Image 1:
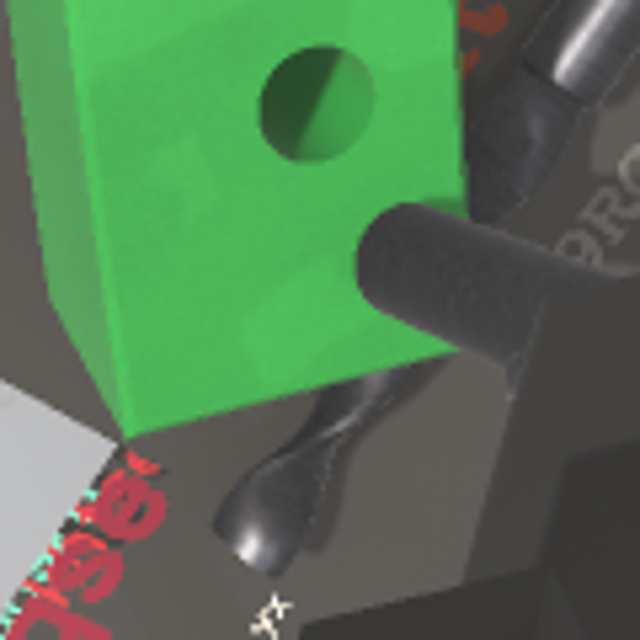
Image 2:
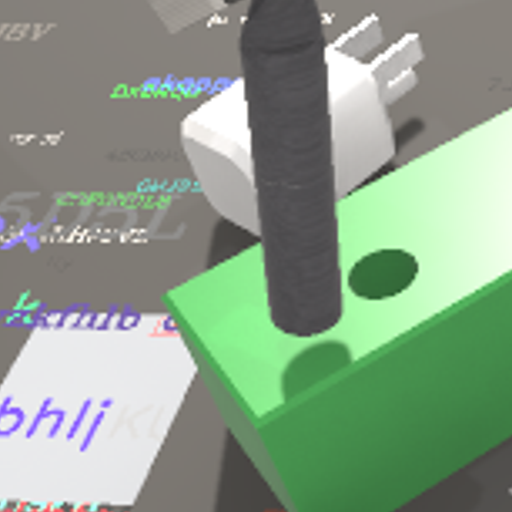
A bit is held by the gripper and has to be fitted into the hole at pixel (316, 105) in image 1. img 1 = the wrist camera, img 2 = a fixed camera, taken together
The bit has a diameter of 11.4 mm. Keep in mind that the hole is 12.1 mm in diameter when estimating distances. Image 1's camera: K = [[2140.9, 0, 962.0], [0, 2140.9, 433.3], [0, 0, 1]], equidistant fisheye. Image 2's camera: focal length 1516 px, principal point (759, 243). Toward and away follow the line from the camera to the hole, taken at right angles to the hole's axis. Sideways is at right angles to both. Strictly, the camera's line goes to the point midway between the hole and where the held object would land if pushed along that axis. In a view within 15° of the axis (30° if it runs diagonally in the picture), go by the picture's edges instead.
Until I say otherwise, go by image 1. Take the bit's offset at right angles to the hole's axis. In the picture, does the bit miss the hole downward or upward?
It misses downward in the picture.
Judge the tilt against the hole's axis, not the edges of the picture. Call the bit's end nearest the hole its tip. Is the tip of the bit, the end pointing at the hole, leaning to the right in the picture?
No
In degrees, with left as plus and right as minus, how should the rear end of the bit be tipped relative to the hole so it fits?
+8°
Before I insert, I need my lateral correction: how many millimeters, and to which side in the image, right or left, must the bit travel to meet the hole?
4.6 mm, left
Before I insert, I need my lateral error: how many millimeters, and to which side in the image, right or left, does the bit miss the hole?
4.6 mm, right
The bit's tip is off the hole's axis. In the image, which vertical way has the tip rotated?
Down
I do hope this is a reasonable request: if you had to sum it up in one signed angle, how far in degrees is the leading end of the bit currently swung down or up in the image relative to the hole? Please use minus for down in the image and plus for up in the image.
-10°
